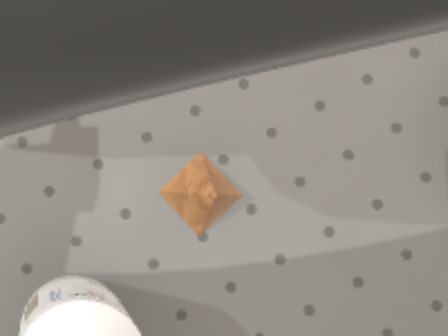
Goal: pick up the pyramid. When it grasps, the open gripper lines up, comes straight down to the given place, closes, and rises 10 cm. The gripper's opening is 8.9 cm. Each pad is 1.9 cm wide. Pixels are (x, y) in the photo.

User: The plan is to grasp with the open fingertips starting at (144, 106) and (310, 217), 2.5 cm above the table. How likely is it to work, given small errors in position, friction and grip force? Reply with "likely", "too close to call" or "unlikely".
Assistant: unlikely
